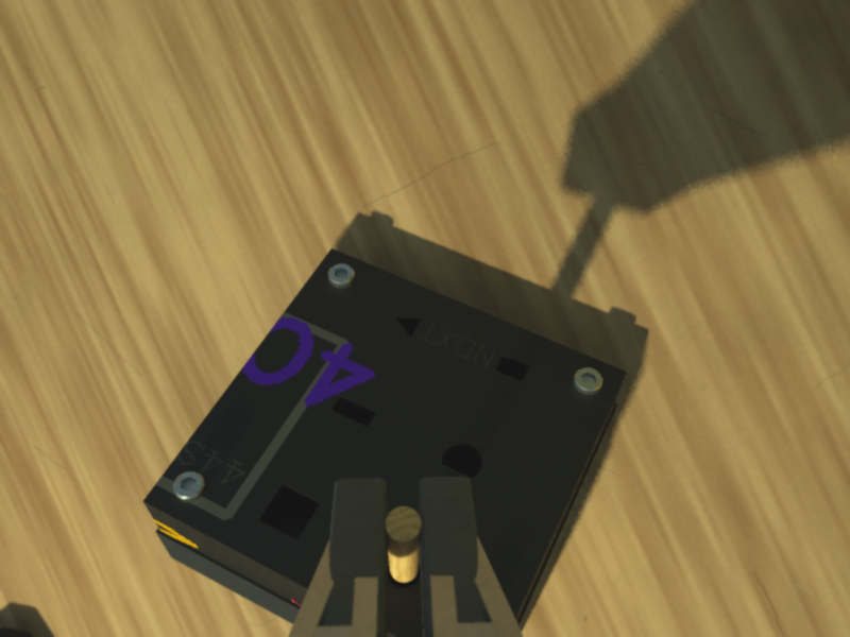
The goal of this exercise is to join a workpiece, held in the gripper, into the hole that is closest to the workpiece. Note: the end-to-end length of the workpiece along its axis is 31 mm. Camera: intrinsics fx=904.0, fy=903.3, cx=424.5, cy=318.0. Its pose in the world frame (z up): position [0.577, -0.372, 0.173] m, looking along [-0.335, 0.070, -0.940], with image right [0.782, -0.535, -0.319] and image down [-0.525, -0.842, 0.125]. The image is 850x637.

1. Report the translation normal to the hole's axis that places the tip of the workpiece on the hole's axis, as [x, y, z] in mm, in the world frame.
[0.1, 0.4, -0.3]
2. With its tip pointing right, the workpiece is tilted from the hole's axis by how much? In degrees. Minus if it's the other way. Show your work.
Tip at (404, 568)
30 mm back along its center line: (403, 526)
If it were straight, that would be at (403, 486)
The difference has a component of 0.1 px left
At about 7.91 px/mm, that's 0.1 / 7.91 = 0.0 mm
Its back end leans asin(0.0 / 30) = 0° that way
Answer: 0
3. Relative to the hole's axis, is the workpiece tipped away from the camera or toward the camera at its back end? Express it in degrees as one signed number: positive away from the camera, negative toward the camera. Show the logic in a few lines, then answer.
If it were straight, the workpiece would be seen about 20° from end-on
It's seen about 10° from end-on
Its back end leans 20 - 10 = 10° toward the camera, so its tip points away from the camera
Answer: -10
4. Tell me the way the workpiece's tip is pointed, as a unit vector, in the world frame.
[-0.54, -0.28, -0.79]
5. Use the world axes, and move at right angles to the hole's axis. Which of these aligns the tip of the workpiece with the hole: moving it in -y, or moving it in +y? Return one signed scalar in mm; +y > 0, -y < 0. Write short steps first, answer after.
Move right ≈ -0.1 mm, along [0.78, -0.52, -0.35]
Move away from the camera ≈ 0.5 mm, along [0.22, 0.74, -0.63]
y: -0.1 × -0.52 + 0.5 × 0.74 = 0.4 mm
Answer: +0.4
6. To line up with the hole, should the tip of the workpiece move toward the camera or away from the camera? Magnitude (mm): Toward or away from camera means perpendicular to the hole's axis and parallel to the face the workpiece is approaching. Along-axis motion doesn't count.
Away, 0.5 mm
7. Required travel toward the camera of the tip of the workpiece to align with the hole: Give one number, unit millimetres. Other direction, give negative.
-0.5
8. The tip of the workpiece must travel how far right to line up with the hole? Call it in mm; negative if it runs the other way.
-0.1
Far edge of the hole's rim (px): (403, 552)
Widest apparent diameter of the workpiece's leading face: 29 px
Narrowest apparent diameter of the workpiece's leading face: 28 px
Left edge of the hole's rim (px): (386, 569)
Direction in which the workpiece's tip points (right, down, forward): [-0.02, 0.42, 0.91]
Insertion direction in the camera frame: [-0.01, 0.57, 0.82]
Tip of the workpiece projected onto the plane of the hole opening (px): (404, 572)
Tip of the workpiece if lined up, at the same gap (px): (403, 564)
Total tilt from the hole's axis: 10 degrees
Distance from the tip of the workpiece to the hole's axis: 0.5 mm
